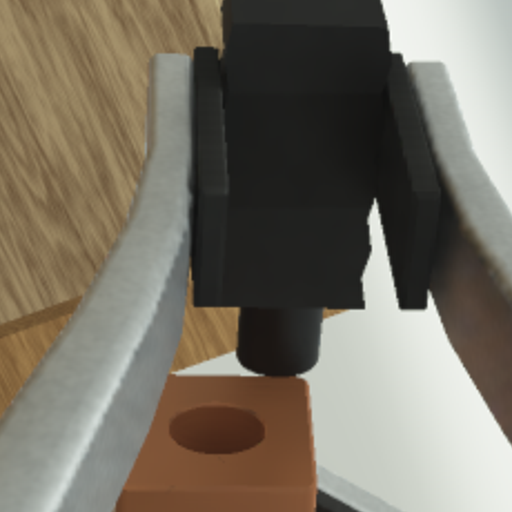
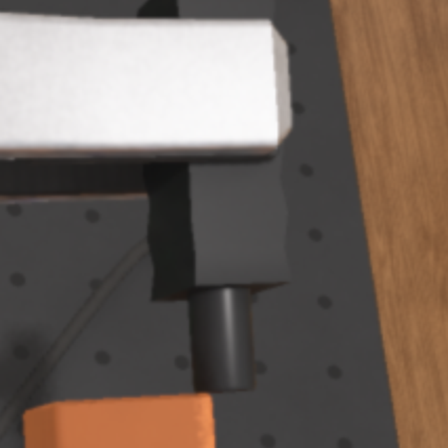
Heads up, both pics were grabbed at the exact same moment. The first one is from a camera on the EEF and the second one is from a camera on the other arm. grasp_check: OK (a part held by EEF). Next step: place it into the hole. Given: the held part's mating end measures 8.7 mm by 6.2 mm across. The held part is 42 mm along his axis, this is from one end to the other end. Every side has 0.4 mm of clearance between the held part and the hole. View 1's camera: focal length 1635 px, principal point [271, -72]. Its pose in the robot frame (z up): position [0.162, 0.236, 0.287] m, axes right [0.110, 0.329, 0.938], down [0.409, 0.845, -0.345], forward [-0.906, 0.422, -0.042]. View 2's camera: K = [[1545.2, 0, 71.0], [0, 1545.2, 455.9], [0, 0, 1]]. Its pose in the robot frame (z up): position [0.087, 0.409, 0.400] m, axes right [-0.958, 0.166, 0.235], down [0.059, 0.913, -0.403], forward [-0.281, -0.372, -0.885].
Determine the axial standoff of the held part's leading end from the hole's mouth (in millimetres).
0.2 mm

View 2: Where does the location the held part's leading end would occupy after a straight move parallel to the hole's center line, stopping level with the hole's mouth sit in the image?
[224, 393]

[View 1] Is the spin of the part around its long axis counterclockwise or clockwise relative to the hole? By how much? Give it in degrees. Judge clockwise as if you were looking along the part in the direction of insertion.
counterclockwise, 1°

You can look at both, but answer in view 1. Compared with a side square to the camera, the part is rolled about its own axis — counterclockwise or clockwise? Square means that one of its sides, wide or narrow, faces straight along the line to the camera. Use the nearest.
counterclockwise

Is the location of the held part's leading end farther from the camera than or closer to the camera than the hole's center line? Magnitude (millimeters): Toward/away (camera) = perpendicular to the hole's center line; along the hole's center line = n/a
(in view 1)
farther, 10.7 mm

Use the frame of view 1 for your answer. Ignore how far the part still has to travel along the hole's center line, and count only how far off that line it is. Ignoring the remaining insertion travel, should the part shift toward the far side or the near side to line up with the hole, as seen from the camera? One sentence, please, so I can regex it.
It should shift toward the near side.

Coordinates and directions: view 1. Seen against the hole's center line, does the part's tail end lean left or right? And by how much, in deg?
right, 1°

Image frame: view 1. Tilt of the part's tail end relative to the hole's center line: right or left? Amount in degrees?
right, 1°

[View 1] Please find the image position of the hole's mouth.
[217, 427]

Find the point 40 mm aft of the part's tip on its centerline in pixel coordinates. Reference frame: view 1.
[305, 16]

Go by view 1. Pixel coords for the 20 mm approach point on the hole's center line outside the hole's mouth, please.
[225, 258]

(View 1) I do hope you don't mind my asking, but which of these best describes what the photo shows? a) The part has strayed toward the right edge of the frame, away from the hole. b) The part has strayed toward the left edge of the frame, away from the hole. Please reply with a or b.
a

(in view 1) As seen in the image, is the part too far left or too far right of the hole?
Too far right

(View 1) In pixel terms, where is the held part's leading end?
[277, 358]

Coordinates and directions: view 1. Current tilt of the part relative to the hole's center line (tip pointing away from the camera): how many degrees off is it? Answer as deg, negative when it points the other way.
0

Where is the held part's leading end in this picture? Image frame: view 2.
[224, 391]

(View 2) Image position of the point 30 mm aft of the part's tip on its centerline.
[206, 102]

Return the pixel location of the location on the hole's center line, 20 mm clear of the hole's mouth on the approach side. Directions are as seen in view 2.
[101, 214]

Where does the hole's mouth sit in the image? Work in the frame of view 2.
[113, 402]

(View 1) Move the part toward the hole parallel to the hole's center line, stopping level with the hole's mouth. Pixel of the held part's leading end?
[277, 360]

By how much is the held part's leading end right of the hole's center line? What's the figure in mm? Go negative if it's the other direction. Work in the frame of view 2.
11.7

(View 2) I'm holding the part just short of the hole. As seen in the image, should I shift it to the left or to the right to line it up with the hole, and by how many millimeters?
To the left, 11.7 mm
